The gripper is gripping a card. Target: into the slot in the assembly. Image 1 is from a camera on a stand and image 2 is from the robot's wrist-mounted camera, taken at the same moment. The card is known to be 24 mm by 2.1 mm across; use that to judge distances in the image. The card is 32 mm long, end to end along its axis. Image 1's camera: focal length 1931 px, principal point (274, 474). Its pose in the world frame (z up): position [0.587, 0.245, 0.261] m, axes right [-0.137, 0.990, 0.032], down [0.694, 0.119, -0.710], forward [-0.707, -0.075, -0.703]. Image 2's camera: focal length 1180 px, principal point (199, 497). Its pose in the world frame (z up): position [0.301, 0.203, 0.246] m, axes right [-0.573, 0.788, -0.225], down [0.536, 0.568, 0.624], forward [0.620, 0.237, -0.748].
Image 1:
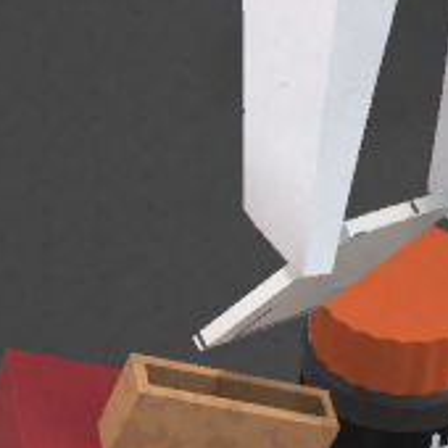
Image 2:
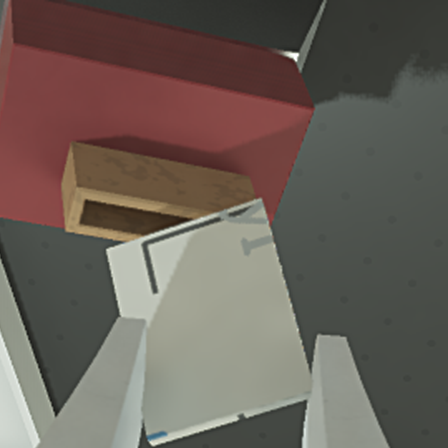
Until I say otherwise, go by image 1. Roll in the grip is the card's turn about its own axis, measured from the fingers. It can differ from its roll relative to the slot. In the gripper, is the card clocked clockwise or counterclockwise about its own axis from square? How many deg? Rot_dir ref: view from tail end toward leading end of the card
15 degrees counterclockwise
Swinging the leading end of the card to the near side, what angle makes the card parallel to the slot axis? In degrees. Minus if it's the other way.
13
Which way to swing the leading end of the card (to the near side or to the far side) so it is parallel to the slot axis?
near side
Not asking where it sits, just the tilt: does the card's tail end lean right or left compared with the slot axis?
right
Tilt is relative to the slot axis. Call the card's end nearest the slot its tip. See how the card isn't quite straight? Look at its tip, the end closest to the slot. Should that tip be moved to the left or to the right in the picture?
Right
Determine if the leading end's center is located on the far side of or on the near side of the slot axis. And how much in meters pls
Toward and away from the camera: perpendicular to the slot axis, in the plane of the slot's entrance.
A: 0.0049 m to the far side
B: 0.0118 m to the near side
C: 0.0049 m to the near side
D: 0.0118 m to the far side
A
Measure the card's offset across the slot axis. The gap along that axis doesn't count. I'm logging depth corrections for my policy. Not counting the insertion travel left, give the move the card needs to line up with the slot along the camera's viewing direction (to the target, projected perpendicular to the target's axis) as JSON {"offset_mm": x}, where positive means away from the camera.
{"offset_mm": -4.9}
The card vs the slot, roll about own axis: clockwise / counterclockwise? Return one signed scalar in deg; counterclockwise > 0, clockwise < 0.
34
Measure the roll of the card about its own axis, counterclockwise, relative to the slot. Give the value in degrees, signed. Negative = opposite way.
34
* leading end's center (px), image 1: (255, 323)
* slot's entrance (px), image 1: (237, 389)
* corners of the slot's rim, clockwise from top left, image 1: (145, 361), (320, 394), (327, 416), (150, 383)
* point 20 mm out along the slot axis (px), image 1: (296, 276)
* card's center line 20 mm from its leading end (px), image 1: (347, 254)
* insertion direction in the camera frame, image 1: [-0.39, 0.70, 0.59]
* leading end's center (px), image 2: (184, 226)
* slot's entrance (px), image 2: (165, 227)
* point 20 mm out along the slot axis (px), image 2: (181, 305)
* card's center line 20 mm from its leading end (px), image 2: (213, 343)
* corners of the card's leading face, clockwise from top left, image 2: (106, 248), (261, 197), (263, 204), (110, 255)
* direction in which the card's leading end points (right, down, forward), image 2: [-0.21, -0.91, 0.36]
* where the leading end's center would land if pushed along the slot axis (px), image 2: (178, 199)
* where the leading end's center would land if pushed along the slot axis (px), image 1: (234, 364)
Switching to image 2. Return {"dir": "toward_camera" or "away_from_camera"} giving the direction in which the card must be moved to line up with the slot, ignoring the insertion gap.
{"dir": "away_from_camera"}
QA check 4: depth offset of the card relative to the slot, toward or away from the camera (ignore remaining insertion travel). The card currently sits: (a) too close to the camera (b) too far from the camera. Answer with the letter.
a
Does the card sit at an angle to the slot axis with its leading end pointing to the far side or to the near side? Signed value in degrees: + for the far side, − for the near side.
-23
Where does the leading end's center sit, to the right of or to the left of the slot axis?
right
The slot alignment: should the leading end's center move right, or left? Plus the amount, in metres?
0.0028 m left
